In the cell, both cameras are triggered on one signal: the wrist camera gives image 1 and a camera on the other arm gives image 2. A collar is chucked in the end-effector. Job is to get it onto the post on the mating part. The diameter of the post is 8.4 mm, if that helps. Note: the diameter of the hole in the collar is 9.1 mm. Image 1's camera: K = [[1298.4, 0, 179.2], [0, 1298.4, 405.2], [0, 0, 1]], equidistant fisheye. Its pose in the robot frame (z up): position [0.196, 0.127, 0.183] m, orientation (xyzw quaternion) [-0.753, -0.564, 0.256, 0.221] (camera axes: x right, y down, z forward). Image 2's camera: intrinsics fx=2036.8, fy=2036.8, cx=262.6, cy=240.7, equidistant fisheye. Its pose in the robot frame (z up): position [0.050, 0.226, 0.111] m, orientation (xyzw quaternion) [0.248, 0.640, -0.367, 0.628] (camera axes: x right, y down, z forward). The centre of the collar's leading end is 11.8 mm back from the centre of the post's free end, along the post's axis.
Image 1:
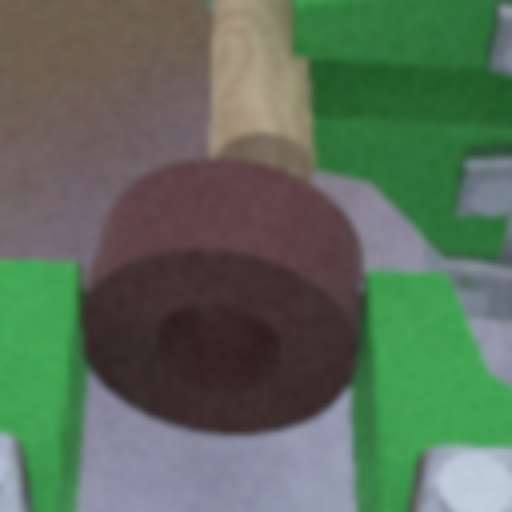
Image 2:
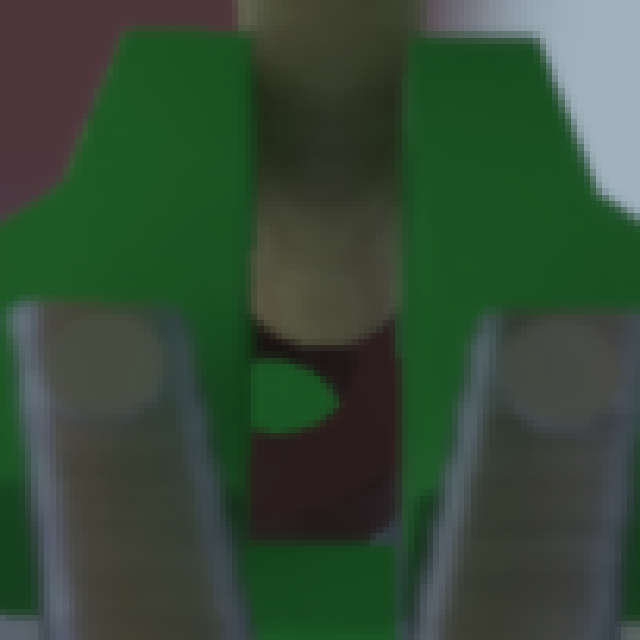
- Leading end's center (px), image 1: (231, 256)
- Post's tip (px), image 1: (262, 170)
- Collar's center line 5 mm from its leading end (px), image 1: (223, 306)
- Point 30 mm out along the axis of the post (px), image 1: (265, 487)
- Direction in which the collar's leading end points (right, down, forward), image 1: [0.14, -0.78, 0.61]
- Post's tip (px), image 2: (323, 279)
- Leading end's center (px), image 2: (275, 360)
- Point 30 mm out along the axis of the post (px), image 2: (314, 545)
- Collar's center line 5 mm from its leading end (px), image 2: (272, 397)
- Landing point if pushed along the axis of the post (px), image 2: (275, 240)
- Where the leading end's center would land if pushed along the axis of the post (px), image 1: (232, 146)
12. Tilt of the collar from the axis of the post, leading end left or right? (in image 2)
Right
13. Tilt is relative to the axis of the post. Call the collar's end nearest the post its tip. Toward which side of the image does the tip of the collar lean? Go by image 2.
Right
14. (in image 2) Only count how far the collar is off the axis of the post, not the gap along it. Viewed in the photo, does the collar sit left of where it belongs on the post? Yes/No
Yes
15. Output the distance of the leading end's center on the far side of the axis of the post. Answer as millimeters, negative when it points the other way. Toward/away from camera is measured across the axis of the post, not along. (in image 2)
2.5
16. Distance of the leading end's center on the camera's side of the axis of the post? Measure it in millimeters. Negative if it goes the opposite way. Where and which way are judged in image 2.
-2.5
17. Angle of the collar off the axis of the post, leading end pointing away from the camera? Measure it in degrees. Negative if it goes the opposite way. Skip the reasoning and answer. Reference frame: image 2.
-6
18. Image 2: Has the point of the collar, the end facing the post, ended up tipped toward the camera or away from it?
Toward the camera
